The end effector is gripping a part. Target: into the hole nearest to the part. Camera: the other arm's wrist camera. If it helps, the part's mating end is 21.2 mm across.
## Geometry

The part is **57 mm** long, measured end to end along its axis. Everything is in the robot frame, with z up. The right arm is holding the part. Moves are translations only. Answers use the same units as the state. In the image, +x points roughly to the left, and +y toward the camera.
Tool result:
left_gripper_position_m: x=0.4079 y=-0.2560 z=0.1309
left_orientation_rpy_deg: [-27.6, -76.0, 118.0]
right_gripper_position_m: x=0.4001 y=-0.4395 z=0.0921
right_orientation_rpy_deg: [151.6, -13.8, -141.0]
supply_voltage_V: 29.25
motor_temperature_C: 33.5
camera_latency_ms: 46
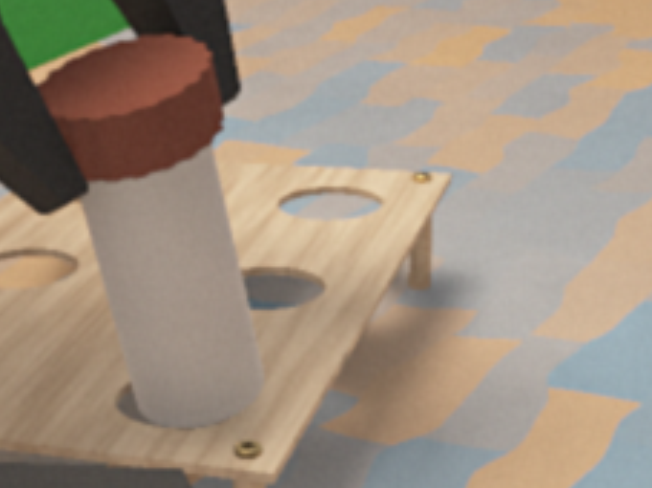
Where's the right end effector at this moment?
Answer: x=0.4001 y=-0.4395 z=0.0921
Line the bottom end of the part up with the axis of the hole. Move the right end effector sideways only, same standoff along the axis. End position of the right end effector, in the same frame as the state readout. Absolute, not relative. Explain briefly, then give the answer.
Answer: Now at x=0.4001 y=-0.4395 z=0.0921
Move by x=0.0030 y=-0.0039 z=0.0000
x: 0.4001 + 0.0030 = 0.4031
y: -0.4395 - 0.0039 = -0.4434
z: 0.0921 + 0.0000 = 0.0921
So: x=0.4031 y=-0.4434 z=0.0921
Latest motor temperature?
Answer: 33.5 C
